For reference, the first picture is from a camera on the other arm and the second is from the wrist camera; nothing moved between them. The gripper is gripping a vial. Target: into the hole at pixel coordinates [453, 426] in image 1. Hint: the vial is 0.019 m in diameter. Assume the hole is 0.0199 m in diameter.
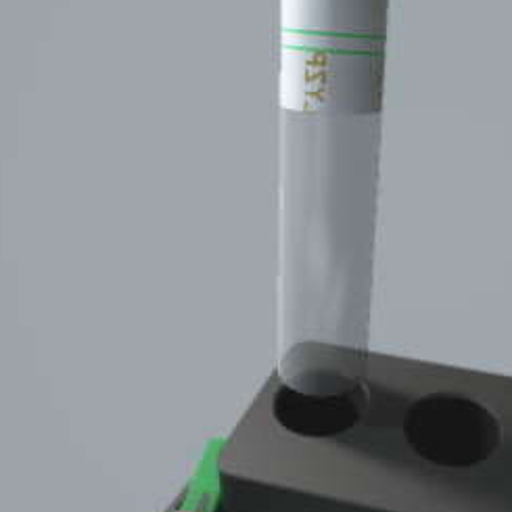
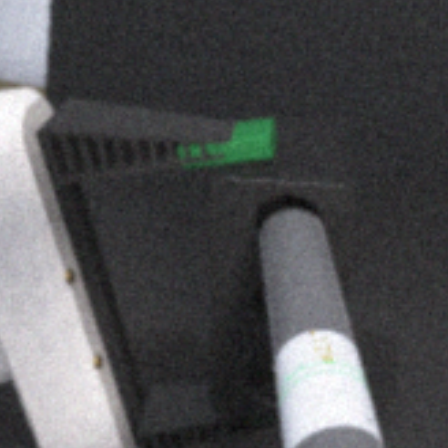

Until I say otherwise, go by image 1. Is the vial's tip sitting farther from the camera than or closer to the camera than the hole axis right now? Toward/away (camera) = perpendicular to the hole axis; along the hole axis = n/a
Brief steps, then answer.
Image 1: tip at x=322, y=372, hole at x=453, y=426
Image 2: tip at x=291, y=236, hole at x=283, y=308
Let g be the gap along the axis, d the offset away from image 1's camera, and s the offset to the right in image 1
s ≈ -28.4 mm
In image 1 it looks 7.8 mm out along the axis: 0.72 g + 0.69 d + 0.1 s = 7.8
In image 2 it looks 0.2 mm across the axis (right is positive): 0.96 d + 0.29 s = 0.2
Solving: g = 6.4 mm, d = 8.8 mm
=> farther

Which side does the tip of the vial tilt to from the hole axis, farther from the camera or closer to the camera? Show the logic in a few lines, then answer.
If it were straight, the vial would be seen about 50° from end-on
It's seen about 58° from end-on
Its rear end leans 58 - 50 = 8° farther from the camera, so its tip points closer to the camera
=> closer

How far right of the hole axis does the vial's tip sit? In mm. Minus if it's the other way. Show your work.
Tip at x=322, y=372, hole at x=453, y=426
Gap along the axis ≈ 6.5 mm
Pushed straight in, it lands at x=323, y=395
Its miss has a component of 130.4 px left
Scale that way ≈ 4.59 px/mm
Offset = 130.4 / 4.59 = 28.4 mm
=> -28.4

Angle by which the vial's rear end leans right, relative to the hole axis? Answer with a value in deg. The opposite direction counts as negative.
+2
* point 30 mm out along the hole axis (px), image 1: x=463, y=308
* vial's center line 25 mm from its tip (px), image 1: x=326, y=267
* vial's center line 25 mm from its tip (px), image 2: x=301, y=284
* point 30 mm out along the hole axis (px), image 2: x=277, y=369
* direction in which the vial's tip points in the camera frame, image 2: [-0.15, -0.43, 0.89]
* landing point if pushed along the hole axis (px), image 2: x=292, y=225
